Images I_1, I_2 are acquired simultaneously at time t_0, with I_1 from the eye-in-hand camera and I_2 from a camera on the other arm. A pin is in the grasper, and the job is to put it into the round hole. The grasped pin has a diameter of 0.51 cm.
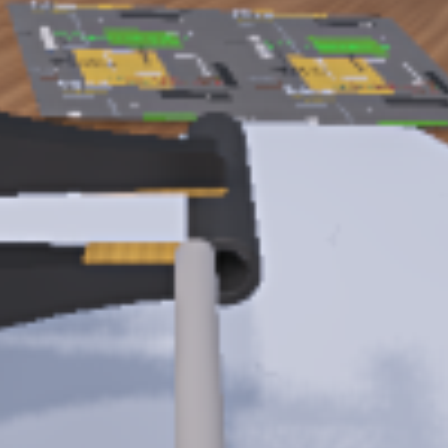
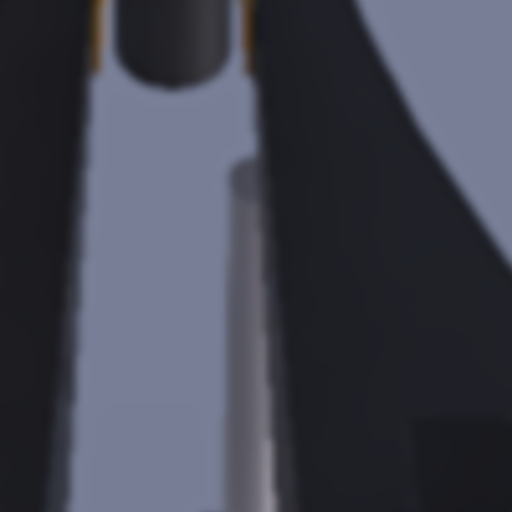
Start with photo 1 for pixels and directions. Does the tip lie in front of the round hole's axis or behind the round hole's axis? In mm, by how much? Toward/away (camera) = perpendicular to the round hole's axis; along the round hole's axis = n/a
7.4 mm in front
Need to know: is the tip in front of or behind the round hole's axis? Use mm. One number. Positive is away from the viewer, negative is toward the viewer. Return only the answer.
-7.4
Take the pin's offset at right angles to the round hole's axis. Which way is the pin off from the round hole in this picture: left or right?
left
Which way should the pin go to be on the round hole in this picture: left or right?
right
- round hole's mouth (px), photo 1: (224, 273)
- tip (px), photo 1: (194, 257)
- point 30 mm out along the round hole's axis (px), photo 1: (232, 389)
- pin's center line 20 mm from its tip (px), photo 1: (197, 333)
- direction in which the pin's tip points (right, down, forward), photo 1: [0.03, -0.30, 0.95]
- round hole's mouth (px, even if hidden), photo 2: (172, 50)
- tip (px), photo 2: (257, 179)
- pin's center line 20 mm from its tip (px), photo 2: (253, 353)
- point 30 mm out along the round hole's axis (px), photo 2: (172, 313)
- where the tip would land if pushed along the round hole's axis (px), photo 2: (259, 85)
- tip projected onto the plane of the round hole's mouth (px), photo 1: (194, 224)
